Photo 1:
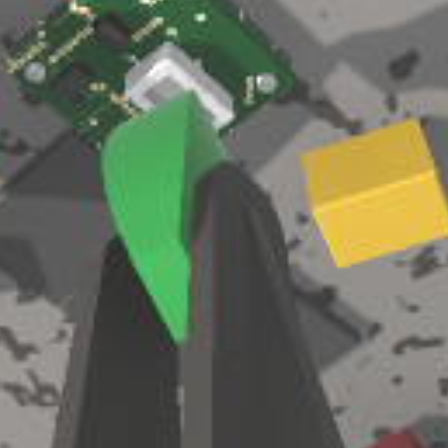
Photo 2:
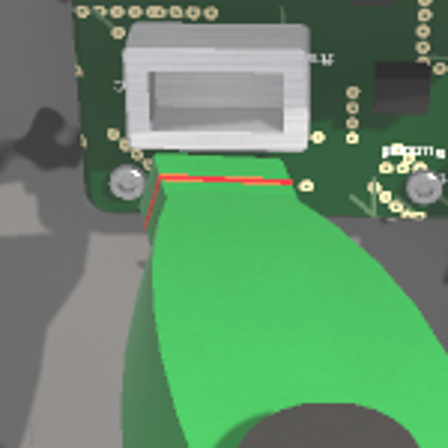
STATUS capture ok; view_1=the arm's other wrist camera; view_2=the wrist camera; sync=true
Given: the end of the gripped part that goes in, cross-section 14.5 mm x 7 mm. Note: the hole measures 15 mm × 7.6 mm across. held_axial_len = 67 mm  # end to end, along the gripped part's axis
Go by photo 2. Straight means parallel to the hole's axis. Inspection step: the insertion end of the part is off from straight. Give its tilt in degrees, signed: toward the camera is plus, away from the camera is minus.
7.9°
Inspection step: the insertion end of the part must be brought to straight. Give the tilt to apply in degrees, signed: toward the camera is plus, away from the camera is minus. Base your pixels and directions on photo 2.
-7.9°
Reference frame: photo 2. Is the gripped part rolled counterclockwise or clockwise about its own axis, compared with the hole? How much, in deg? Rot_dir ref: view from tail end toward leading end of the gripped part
Clockwise, 15.2°
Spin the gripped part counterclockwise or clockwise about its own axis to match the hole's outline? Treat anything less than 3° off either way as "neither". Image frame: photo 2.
Counterclockwise
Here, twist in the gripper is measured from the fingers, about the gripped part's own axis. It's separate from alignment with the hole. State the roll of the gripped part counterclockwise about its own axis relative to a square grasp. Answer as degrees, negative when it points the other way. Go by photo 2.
-13.5
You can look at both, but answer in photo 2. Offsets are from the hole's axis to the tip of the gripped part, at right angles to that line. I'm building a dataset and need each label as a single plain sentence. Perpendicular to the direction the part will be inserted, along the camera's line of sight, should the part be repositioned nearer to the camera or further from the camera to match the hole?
It should be repositioned nearer to the camera.
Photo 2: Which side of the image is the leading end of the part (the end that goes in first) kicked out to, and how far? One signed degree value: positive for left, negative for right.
19.0°
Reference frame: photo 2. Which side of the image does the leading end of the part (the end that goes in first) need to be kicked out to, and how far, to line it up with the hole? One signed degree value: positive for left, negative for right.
-19.0°
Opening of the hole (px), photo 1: (179, 106)
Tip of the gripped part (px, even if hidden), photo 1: (195, 126)
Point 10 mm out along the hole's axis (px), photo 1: (180, 137)
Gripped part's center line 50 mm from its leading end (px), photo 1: (183, 235)
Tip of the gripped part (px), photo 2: (209, 179)
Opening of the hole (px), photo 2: (216, 102)
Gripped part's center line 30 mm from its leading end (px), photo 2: (279, 387)
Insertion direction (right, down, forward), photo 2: [0.03, -0.44, 0.90]
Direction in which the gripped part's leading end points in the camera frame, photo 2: [-0.27, -0.58, 0.77]
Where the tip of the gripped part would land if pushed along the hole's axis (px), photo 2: (218, 132)
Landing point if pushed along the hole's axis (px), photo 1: (193, 95)
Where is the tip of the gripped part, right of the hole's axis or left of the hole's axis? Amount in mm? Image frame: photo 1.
Right, 2.9 mm
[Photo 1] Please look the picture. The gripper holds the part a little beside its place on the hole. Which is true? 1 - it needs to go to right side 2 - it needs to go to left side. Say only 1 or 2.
2
